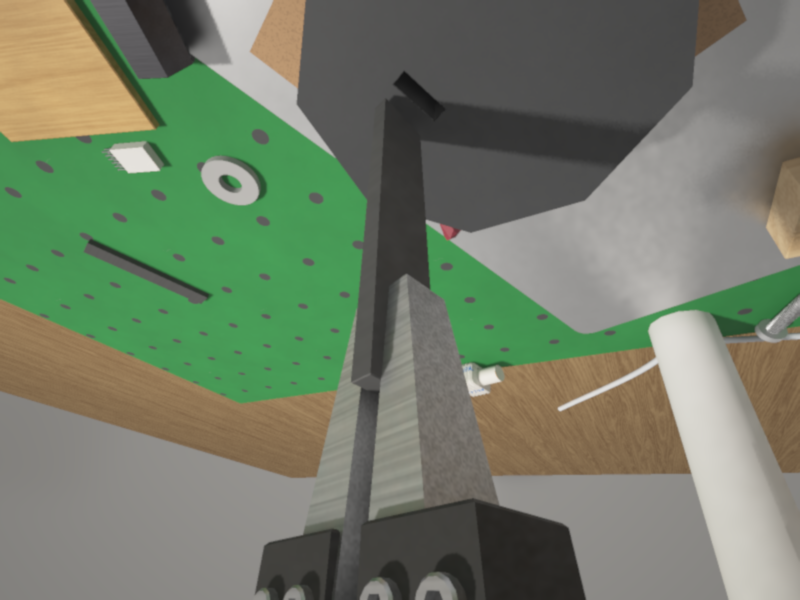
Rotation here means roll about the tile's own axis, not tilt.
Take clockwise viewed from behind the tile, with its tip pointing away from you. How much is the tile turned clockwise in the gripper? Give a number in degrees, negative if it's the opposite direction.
3
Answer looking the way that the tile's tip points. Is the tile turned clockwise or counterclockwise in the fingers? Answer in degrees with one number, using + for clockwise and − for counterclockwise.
3
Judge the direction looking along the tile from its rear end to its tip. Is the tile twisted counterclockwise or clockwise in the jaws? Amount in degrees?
Clockwise, 3 degrees
